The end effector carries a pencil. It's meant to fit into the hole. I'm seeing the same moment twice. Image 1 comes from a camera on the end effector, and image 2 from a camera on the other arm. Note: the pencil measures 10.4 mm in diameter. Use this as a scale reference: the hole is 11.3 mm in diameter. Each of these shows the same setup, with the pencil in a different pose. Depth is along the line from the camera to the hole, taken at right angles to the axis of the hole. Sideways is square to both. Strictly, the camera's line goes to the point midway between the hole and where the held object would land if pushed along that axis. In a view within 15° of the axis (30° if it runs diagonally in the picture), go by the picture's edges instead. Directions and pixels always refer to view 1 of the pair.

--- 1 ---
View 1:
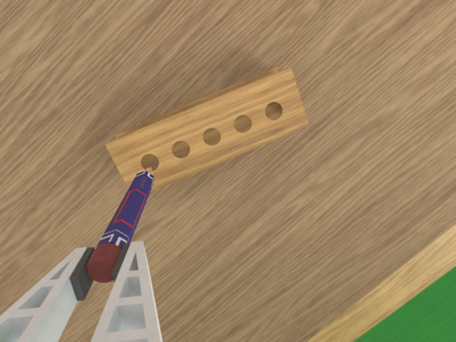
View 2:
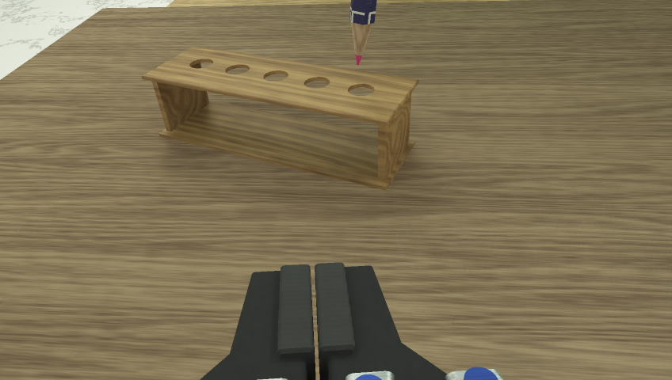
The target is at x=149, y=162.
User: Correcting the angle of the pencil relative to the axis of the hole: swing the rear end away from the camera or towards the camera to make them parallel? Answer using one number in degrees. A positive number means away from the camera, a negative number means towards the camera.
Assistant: -6

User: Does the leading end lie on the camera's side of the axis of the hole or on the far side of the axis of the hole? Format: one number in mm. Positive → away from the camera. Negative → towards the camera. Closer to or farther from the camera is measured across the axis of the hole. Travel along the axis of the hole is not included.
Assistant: -0.7
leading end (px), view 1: x=150, y=167
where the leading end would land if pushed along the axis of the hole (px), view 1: x=152, y=162
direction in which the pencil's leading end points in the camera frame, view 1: [-0.05, -0.36, 0.93]
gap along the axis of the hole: 10.9 mm

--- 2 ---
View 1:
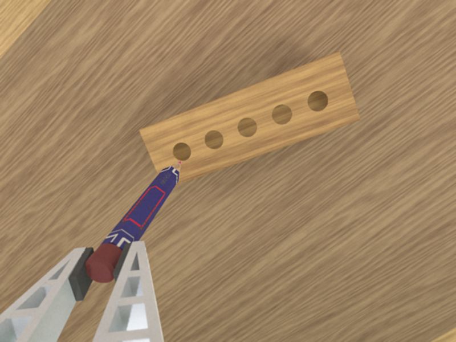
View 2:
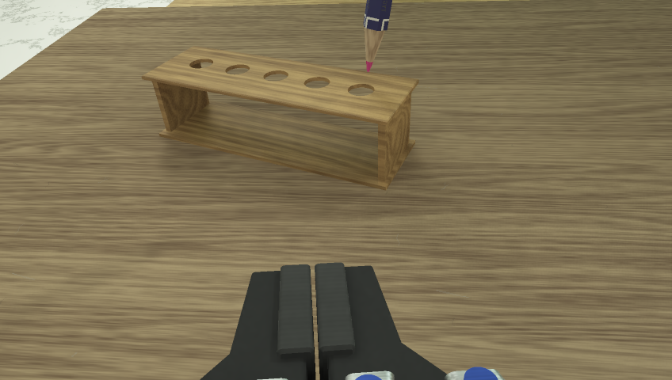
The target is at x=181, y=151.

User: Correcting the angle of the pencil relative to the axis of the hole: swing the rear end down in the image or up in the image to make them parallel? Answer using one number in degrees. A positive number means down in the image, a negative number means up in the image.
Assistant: -11

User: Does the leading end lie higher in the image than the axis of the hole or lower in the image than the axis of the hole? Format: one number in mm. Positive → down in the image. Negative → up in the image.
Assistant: 4.9
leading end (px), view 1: x=180, y=161
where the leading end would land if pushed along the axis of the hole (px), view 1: x=182, y=159
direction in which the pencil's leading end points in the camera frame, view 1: [0.15, -0.39, 0.91]
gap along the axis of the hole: 6.4 mm

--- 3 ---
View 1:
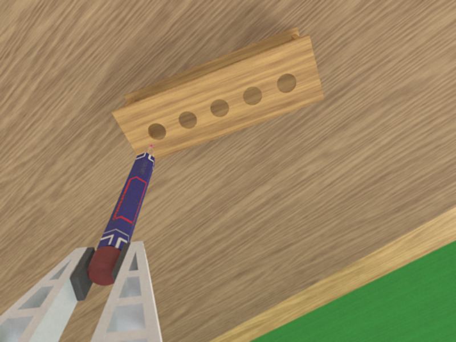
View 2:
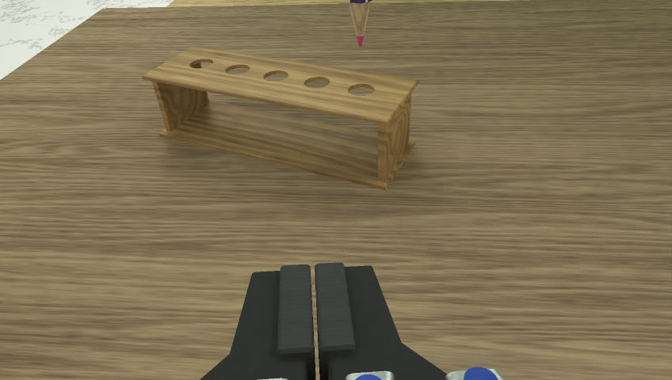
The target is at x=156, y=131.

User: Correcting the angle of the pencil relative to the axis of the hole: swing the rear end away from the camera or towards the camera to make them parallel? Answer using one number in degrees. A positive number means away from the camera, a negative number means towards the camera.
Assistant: 0

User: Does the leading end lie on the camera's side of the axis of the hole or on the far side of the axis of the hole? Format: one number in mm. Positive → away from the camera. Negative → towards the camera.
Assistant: 0.0
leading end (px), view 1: x=151, y=145
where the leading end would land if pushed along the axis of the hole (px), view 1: x=156, y=131
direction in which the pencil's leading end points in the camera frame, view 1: [-0.03, -0.51, 0.86]
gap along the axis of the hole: 18.9 mm

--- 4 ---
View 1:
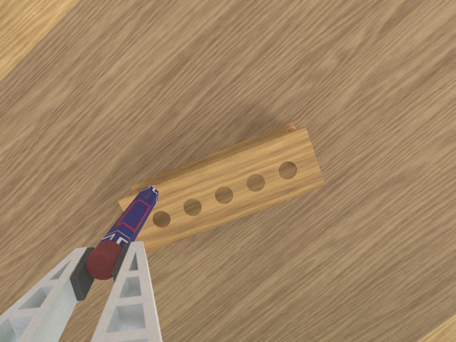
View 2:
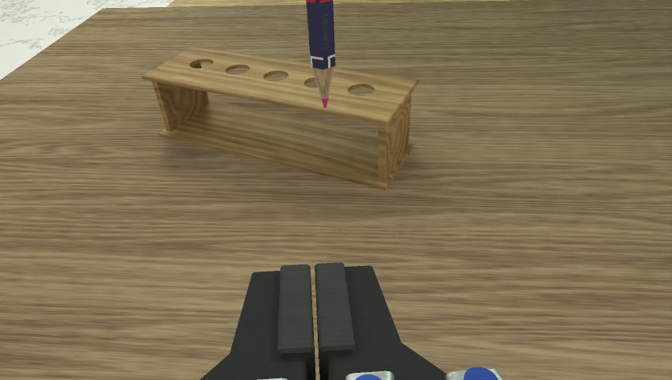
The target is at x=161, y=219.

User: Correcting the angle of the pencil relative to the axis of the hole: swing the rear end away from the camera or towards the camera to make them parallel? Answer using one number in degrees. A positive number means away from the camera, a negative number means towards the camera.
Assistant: 0

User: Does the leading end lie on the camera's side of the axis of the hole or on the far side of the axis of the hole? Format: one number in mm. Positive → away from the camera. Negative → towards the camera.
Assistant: -18.7
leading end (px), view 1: x=156, y=185
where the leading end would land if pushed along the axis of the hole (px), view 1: x=156, y=185
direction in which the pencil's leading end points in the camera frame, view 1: [-0.02, -0.23, 0.97]
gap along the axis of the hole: 1.3 mm

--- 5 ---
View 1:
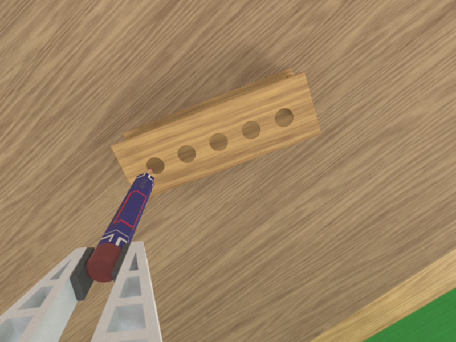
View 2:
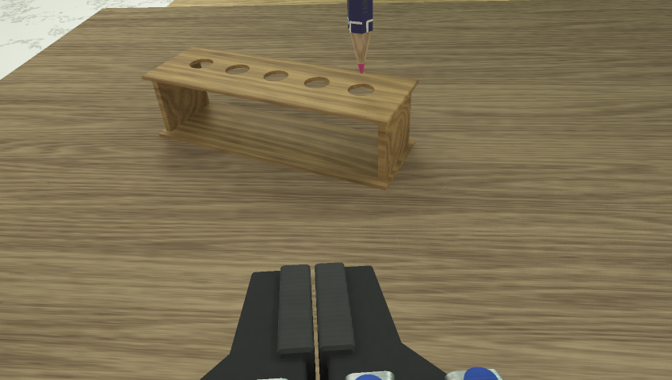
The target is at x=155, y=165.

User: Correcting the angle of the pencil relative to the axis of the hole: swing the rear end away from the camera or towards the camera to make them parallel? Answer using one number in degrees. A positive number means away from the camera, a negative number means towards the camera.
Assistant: 1

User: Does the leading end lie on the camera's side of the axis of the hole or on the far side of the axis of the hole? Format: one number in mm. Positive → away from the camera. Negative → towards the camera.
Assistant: -0.2
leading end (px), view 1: x=151, y=169
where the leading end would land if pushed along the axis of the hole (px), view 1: x=153, y=164
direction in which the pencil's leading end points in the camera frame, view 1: [-0.05, -0.34, 0.94]
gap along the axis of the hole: 8.2 mm

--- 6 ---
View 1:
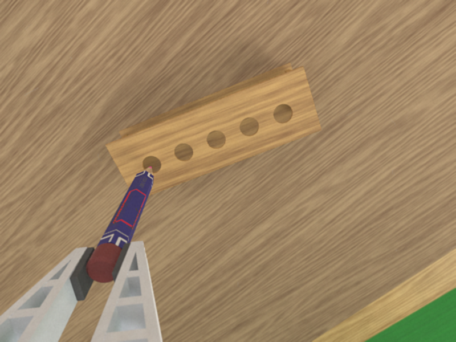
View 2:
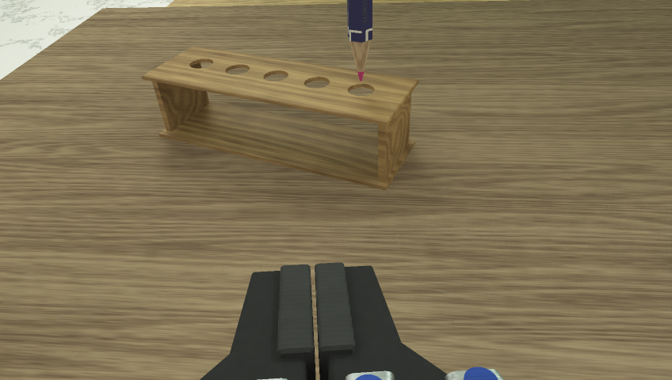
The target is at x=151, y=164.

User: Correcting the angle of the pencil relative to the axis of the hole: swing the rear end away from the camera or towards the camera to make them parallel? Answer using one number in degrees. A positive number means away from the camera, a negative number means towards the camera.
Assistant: 0

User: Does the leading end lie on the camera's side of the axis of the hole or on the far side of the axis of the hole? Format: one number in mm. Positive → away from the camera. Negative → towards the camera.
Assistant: 0.0
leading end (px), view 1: x=150, y=167
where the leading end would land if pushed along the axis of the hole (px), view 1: x=151, y=164
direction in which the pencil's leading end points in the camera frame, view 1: [-0.05, -0.36, 0.93]
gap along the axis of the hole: 4.2 mm
